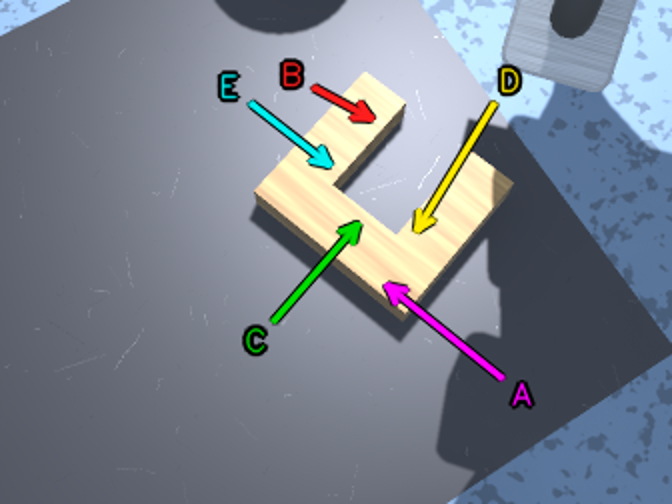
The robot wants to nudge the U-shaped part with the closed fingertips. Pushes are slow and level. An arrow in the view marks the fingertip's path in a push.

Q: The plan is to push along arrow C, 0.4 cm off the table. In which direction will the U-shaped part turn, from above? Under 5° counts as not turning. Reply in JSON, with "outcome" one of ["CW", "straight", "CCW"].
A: {"outcome": "straight"}
